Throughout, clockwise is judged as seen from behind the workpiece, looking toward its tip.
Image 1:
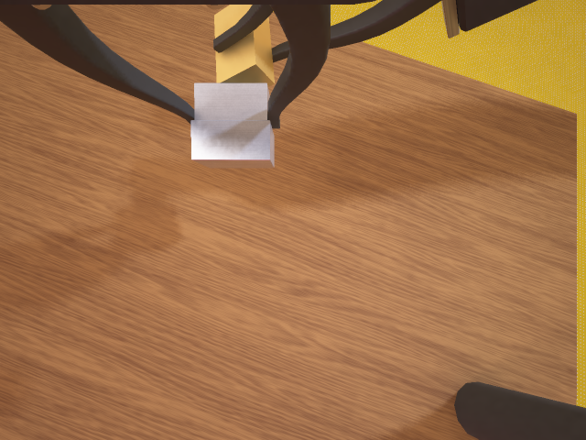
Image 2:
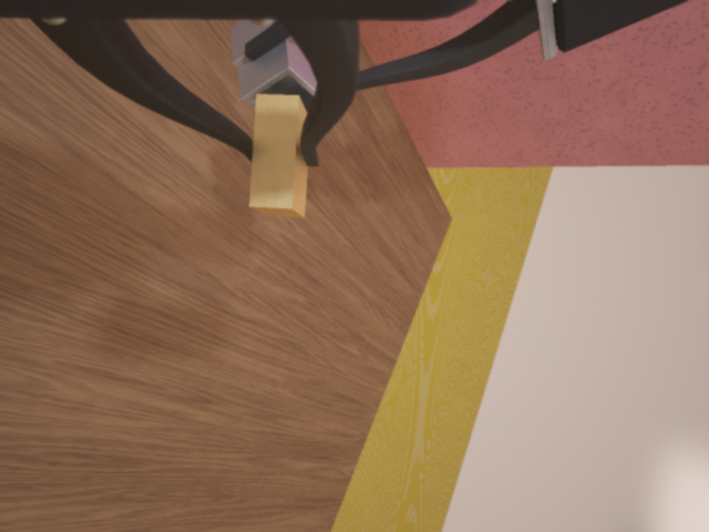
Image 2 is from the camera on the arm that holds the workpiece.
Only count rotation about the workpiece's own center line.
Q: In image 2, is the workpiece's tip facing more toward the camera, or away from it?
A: Away
